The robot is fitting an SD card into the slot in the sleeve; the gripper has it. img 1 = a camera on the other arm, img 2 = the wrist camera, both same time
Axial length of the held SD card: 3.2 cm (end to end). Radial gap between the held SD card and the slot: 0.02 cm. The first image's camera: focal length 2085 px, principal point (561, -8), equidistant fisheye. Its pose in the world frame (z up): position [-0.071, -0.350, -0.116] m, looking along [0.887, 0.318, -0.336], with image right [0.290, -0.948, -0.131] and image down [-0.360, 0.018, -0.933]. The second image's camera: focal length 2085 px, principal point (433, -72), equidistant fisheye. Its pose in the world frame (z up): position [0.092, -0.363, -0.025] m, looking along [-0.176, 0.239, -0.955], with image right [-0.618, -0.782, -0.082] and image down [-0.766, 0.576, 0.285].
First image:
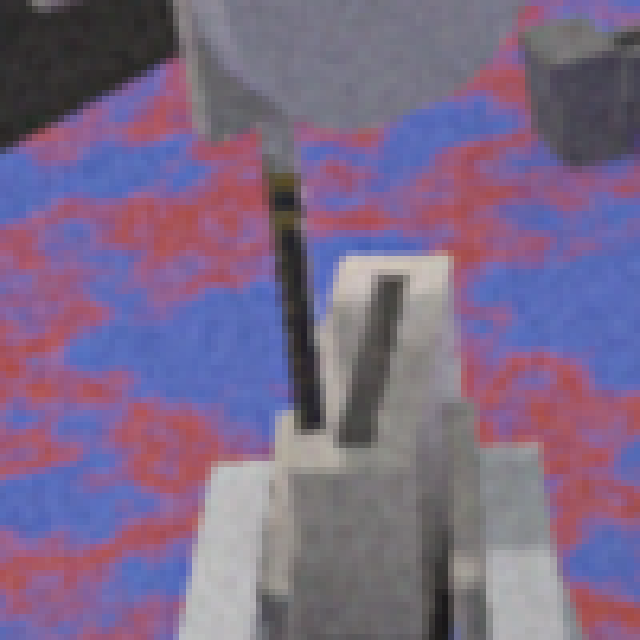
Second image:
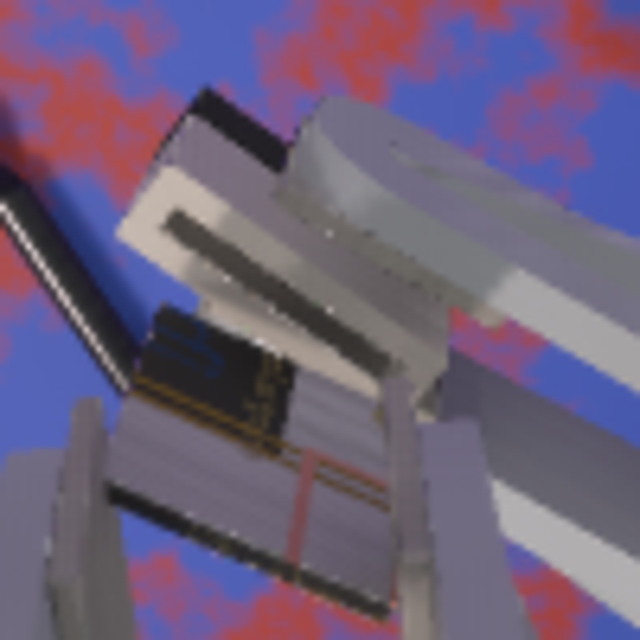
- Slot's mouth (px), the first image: (373, 353)
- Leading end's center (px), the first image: (305, 343)
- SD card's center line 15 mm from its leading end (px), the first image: (281, 145)
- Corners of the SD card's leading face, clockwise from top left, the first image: (284, 264), (312, 261), (329, 433), (296, 437)
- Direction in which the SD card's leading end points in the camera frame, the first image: [0.05, 0.93, 0.35]
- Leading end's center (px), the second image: (283, 367)
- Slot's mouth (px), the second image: (282, 299)
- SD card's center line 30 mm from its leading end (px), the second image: (246, 539)
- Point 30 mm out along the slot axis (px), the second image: (241, 456)
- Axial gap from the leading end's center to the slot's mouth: 2.8 mm
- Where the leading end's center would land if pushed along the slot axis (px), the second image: (286, 354)
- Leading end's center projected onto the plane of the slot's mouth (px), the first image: (309, 378)
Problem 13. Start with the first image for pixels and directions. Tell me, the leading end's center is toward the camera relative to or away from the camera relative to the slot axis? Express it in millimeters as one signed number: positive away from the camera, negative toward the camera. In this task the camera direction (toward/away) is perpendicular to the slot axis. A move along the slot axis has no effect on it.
-2.5
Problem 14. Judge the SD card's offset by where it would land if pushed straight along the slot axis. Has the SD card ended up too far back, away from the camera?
No
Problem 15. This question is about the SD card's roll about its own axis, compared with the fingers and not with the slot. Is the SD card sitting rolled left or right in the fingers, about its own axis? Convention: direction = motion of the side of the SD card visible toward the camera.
Left
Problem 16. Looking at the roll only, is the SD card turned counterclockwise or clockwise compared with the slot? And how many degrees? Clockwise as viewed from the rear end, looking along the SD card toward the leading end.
Counterclockwise, 11°
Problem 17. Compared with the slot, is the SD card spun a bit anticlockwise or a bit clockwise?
anticlockwise
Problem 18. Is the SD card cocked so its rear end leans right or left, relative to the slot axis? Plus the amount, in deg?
0°
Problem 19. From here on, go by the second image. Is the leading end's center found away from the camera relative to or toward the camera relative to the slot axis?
Away
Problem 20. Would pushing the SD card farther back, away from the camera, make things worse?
Yes
